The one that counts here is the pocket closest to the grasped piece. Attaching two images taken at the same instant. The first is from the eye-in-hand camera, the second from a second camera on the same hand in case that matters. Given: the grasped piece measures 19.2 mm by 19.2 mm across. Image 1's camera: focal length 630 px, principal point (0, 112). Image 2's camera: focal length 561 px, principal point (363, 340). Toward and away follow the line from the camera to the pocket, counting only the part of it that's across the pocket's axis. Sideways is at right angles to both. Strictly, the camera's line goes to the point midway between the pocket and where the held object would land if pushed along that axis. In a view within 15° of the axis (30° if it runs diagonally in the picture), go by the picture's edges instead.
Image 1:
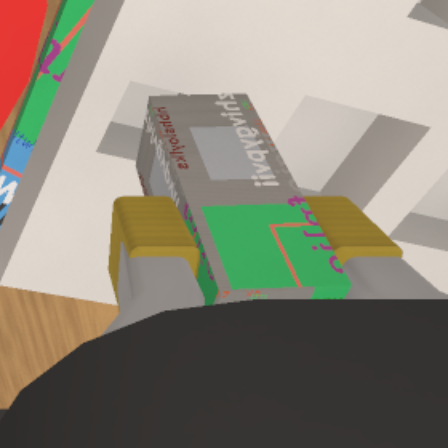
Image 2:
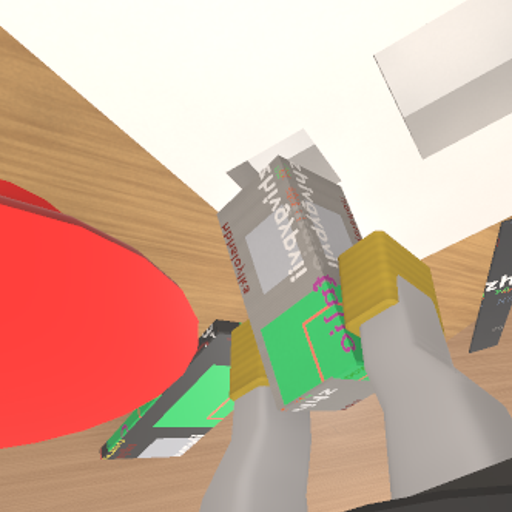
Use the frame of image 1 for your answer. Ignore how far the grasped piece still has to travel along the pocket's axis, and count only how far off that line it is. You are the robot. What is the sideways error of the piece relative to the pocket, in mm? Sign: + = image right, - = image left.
+6.5 mm

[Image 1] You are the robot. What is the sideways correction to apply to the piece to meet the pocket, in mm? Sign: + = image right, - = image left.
-6.5 mm

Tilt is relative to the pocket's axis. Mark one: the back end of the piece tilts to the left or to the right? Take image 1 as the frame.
left

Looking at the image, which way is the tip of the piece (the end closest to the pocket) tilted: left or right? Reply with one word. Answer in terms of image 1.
right

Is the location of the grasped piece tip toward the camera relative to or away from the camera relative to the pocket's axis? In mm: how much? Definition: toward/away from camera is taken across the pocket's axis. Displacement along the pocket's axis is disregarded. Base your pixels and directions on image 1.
toward, 6.3 mm

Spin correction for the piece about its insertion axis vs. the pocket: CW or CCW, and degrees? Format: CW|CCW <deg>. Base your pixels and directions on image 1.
CW 17.1

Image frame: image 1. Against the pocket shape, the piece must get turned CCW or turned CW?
CW

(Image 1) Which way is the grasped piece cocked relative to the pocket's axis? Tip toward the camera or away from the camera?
toward
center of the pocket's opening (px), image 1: (152, 127)
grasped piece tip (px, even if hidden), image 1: (187, 129)
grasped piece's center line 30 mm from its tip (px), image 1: (235, 247)
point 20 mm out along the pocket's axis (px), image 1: (177, 184)
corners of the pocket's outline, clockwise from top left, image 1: (130, 80), (212, 101), (173, 169), (95, 152)
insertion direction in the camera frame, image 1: [-0.05, -0.56, 0.83]
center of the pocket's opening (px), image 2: (286, 177)
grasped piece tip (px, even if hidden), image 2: (279, 198)
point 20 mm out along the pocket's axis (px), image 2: (306, 243)
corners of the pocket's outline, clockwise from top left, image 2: (225, 172), (303, 128), (341, 181), (272, 218)
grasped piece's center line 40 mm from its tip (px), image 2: (341, 367)
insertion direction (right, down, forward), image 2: [-0.28, -0.86, 0.43]
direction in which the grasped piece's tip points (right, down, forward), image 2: [-0.34, -0.88, 0.34]
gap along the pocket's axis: 13.1 mm
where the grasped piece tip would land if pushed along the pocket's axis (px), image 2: (267, 153)
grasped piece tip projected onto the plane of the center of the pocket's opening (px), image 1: (170, 95)

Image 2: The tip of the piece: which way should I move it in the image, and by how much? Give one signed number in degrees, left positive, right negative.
-3.3°

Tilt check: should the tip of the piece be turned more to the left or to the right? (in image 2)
right
